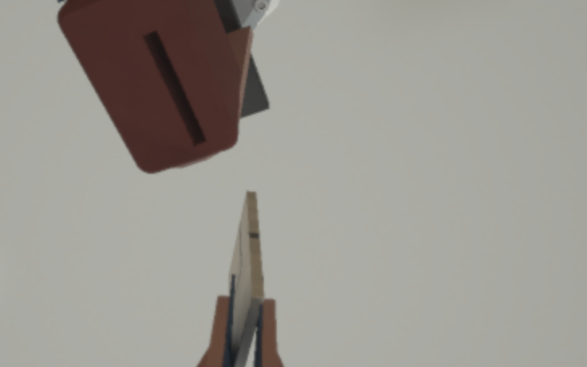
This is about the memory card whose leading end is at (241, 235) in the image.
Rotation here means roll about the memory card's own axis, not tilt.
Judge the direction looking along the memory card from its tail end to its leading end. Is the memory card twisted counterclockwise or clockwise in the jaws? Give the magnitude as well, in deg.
clockwise, 7°

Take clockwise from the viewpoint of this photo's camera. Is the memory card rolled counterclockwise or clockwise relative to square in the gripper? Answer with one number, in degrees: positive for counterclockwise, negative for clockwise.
-7

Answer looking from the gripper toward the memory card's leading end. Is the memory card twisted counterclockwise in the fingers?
no

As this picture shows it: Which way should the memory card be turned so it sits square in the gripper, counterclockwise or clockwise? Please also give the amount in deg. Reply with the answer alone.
counterclockwise, 7°
